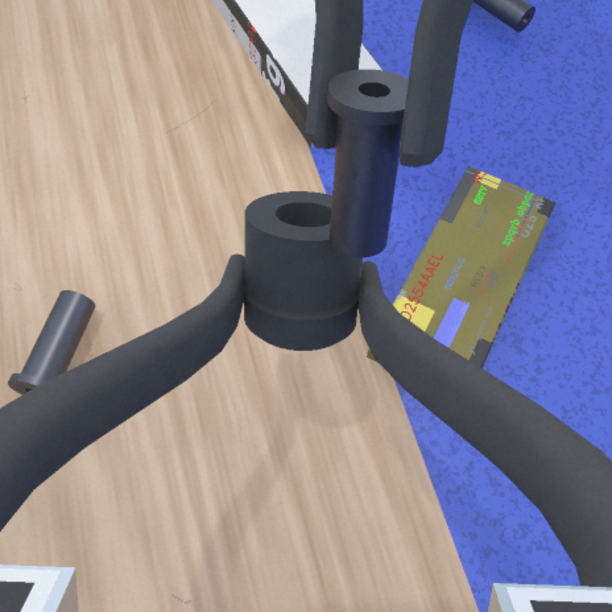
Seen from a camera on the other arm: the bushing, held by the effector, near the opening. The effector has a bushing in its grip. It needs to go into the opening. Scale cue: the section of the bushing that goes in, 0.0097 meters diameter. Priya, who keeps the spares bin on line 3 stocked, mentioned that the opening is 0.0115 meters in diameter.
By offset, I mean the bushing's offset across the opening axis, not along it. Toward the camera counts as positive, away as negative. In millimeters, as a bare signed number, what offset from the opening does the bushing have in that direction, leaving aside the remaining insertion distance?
14
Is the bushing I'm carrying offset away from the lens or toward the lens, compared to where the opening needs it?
It's offset toward the lens.
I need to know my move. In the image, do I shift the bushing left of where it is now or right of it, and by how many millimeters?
Left of it, 9 mm
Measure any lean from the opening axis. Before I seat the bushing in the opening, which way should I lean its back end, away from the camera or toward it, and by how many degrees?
Away from the camera, by 12.5 degrees.
